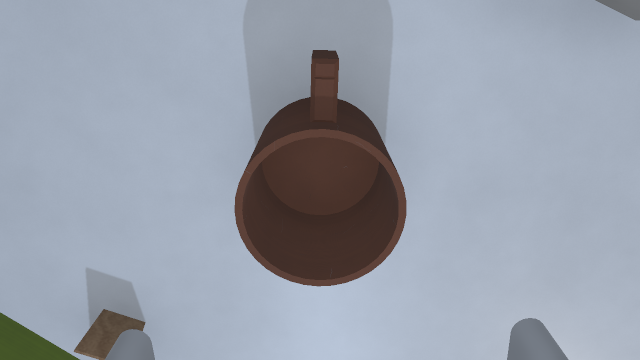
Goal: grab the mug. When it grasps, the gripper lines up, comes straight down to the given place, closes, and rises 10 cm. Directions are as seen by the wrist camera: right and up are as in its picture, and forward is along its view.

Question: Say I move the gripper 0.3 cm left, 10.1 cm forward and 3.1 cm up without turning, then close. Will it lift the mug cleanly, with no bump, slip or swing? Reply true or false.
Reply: true
